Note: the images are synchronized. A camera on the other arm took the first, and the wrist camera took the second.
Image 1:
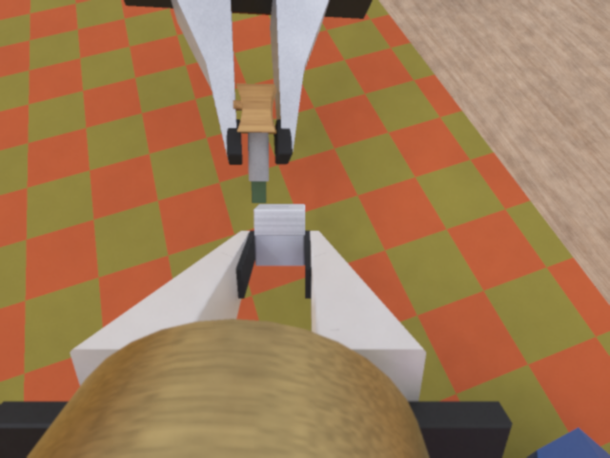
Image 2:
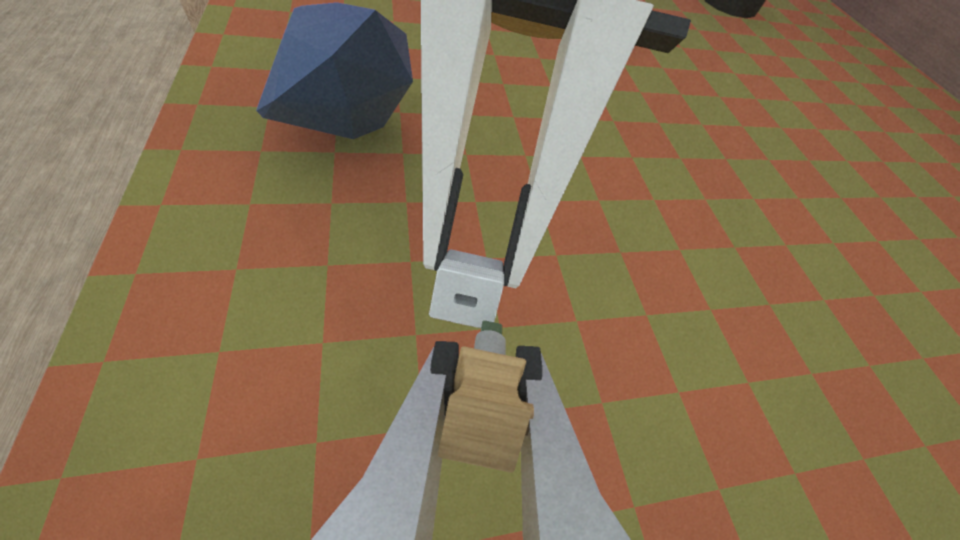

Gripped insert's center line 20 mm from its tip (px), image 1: (258, 157)
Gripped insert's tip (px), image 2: (491, 325)
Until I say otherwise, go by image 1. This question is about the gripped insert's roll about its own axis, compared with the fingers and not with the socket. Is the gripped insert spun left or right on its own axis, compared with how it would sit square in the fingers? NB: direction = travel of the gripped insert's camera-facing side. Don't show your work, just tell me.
Left
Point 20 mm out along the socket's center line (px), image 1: (279, 159)
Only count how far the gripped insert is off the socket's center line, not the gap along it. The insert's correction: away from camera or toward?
Toward the camera.
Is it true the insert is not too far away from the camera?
No
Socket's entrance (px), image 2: (465, 300)
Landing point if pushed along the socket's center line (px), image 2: (491, 324)
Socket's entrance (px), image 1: (280, 206)
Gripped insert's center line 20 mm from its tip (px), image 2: (489, 358)
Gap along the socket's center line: 1 mm
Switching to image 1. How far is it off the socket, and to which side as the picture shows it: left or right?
9 mm to the left
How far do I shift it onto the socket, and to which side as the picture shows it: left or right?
9 mm to the right
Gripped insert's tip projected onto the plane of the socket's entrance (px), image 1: (259, 204)
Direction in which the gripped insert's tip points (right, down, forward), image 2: [0.07, -0.30, 0.95]
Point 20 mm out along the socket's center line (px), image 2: (458, 328)
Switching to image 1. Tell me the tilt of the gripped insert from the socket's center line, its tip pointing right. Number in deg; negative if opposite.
-1
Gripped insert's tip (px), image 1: (259, 202)
